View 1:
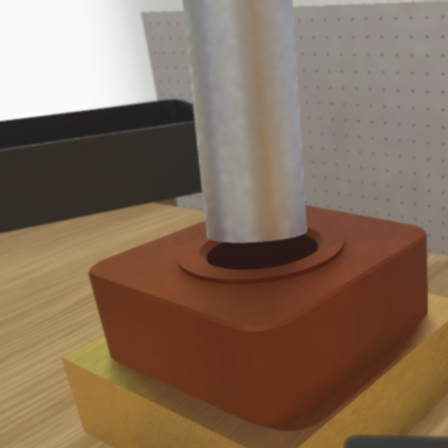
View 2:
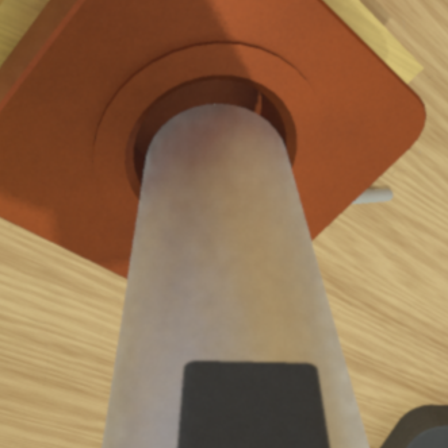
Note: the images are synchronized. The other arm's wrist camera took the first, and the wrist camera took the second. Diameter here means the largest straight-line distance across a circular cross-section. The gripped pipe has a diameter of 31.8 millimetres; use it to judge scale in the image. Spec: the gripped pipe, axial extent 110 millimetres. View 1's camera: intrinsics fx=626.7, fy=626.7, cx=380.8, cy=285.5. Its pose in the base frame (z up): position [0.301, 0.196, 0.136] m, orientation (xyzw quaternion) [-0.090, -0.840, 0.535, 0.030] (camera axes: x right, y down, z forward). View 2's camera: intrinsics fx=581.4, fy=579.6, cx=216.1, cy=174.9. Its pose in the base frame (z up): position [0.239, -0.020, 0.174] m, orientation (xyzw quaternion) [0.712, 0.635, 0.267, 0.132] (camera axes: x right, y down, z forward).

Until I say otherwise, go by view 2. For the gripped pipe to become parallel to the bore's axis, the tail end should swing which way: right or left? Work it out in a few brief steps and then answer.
Leading end at (217, 169)
50 mm back along its center line: (227, 336)
If it were straight, that would be at (286, 338)
The difference has a component of 53.7 px left
At about 6.61 px/mm, that's 53.7 / 6.61 = 8.1 mm
Its tail end leans asin(8.1 / 50) = 9° that way, so its leading end points right
So: Right
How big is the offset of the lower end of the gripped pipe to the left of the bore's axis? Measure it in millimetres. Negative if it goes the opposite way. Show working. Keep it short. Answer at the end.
Leading end at (217, 169), bore at (213, 156)
Gap along the axis ≈ 4.1 mm
Pushed straight in, it lands at (213, 160)
Its miss has a component of 1.4 px left
Scale that way ≈ 4.37 px/mm
Offset = 1.4 / 4.37 = 0.3 mm
So: 0.3
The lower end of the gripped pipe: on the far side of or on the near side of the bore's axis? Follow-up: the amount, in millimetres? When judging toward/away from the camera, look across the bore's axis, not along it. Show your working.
View 2: leading end at (217, 169), bore at (213, 156)
View 1: leading end at (257, 233), bore at (261, 244)
Let g be the gap along the axis, d the offset away from view 2's camera, and s the offset to the right in view 2
s ≈ -0.3 mm
In view 2 it looks 2.9 mm out along the axis: 0.54 g + 0.84 d = 2.9
In view 1 it looks 3.9 mm out along the axis: 0.94 g - 0.09 d - 0.34 s = 3.9
Solving: g = 4.1 mm, d = 0.8 mm
So: Far side, 0.8 mm
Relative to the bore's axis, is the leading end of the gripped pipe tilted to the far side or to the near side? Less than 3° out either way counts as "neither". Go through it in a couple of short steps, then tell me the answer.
Leading end at (217, 169)
50 mm back along its center line: (227, 336)
If it were straight, that would be at (286, 338)
The difference has a component of 20.3 px to the near side
At about 4.35 px/mm, that's 20.3 / 4.35 = 4.7 mm
Its tail end leans asin(4.7 / 50) = 5° that way, so its leading end points to the far side
So: Far side
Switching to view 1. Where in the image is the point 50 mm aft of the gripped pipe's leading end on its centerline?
(244, 70)
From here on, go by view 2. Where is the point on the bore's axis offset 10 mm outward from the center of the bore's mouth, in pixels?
(223, 180)
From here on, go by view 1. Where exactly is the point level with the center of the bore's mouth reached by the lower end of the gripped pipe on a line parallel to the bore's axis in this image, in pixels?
(259, 245)
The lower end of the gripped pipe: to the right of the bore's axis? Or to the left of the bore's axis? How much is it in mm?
Left, 0.8 mm
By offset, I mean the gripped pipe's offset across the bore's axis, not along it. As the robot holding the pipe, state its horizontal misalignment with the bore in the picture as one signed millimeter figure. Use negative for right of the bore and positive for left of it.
+0.8 mm
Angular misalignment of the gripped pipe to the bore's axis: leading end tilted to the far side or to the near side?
Near side
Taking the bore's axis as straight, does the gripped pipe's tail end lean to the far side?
Yes
